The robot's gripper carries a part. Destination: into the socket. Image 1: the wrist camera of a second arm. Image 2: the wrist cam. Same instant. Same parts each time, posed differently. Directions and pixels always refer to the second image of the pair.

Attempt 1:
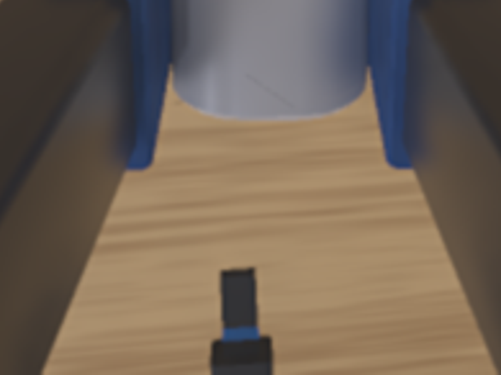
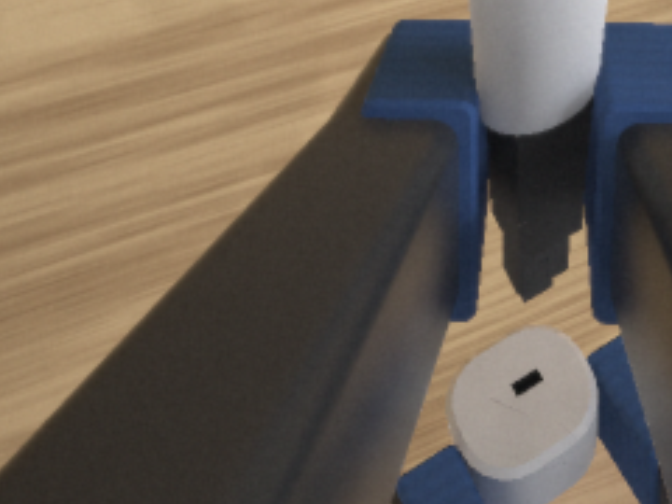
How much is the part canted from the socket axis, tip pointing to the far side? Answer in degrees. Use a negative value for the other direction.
9.6
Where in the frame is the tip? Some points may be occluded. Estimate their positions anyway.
[535, 289]

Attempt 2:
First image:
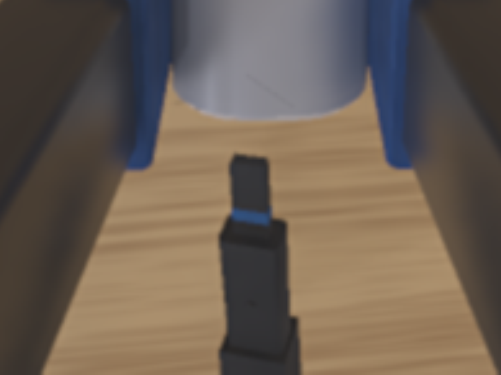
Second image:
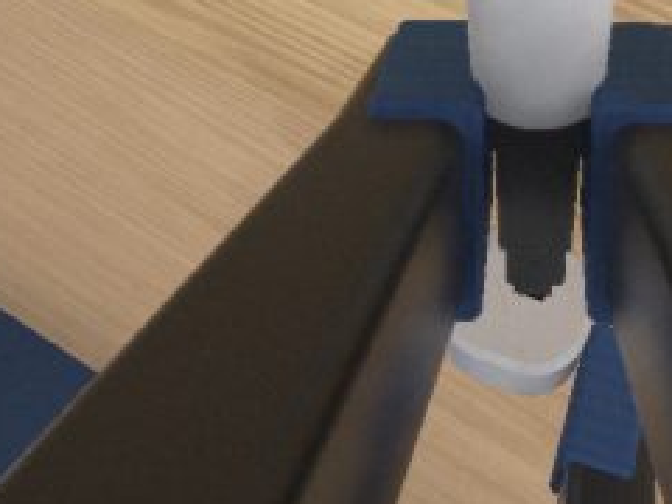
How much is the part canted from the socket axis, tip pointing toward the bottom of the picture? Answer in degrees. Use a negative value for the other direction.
3.4
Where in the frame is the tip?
[534, 289]

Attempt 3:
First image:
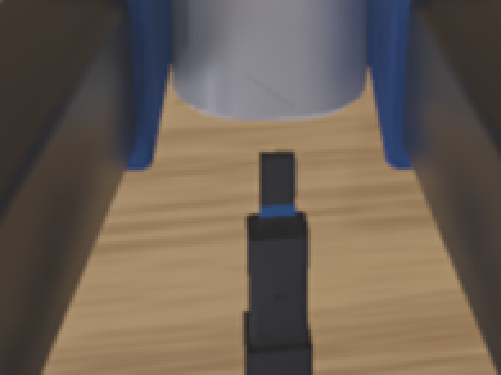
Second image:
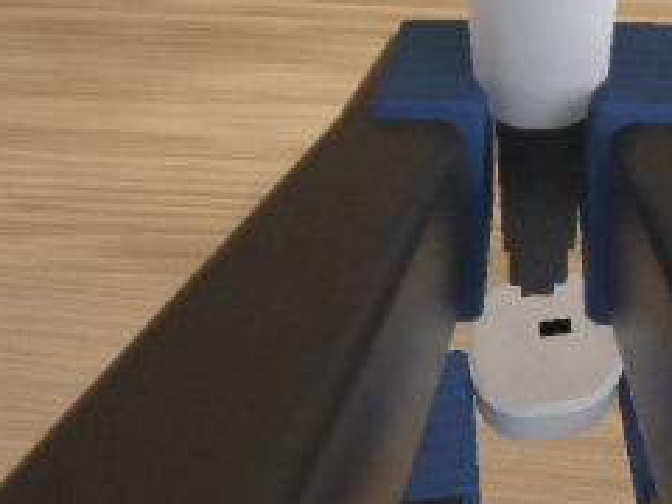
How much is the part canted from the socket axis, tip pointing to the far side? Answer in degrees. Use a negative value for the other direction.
0.0
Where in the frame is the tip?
[537, 289]
